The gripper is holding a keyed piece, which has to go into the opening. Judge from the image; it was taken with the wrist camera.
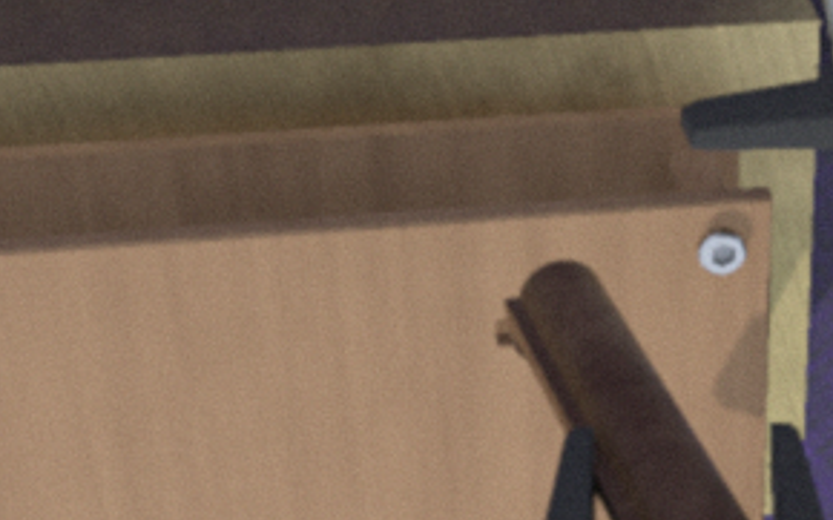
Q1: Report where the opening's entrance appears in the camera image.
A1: [553, 329]
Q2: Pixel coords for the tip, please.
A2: [560, 299]
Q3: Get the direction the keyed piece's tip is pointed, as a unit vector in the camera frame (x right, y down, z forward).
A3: [-0.33, -0.50, 0.80]
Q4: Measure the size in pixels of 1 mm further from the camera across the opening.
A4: 8.0
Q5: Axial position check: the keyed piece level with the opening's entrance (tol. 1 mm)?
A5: no
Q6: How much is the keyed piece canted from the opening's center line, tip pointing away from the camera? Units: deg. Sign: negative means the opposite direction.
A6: 3
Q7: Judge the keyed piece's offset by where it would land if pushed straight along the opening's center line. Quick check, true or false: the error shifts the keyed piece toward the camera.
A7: True
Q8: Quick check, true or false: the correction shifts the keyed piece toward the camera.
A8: False
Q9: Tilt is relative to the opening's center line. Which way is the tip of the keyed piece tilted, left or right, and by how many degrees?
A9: Left, 10 degrees
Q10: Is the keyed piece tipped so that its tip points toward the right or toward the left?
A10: Its tip points toward the left.
